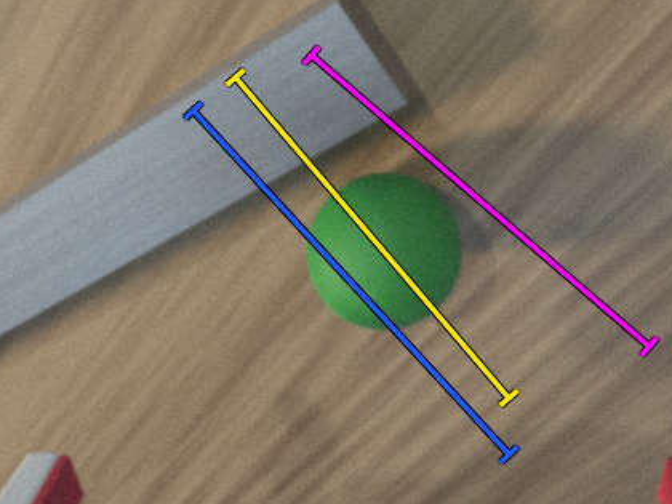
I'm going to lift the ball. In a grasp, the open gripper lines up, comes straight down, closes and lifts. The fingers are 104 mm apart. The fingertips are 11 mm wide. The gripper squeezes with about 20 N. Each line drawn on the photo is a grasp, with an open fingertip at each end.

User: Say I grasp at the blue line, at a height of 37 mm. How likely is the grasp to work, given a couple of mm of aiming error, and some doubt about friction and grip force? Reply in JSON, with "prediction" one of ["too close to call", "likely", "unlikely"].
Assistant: {"prediction": "unlikely"}
